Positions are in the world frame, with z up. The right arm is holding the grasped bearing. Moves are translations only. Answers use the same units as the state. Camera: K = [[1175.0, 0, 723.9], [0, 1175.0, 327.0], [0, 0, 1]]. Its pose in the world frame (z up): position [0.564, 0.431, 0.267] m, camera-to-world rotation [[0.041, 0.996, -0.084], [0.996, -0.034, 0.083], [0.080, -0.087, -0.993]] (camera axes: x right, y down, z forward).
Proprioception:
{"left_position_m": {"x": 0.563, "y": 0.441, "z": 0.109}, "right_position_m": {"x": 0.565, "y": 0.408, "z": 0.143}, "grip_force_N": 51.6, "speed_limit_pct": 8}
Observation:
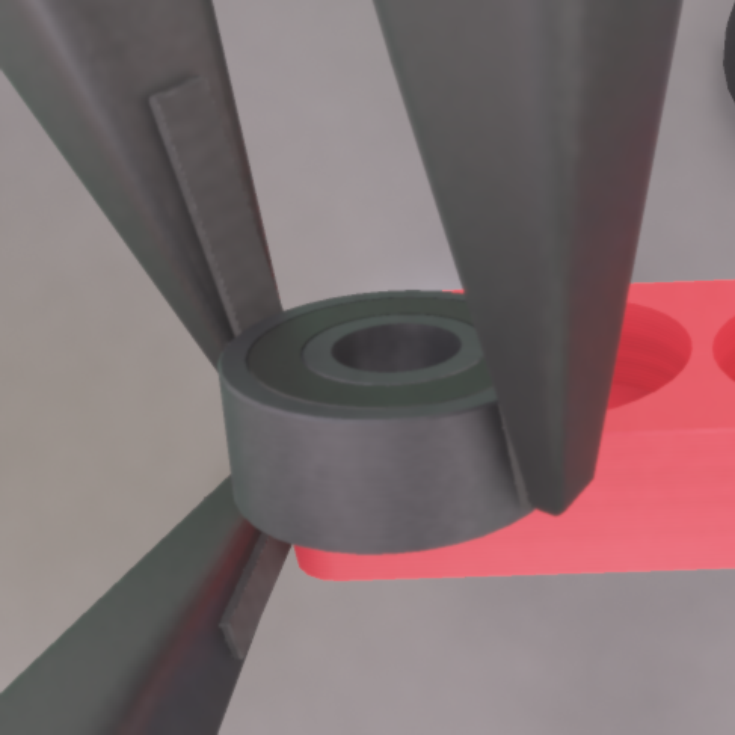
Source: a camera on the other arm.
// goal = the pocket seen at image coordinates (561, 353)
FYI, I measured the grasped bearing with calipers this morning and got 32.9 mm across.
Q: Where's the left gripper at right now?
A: {"x": 0.563, "y": 0.441, "z": 0.109}
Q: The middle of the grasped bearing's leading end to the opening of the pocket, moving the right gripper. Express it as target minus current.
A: {"x": -0.013, "y": 0.015, "z": -0.026}
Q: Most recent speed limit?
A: 8%
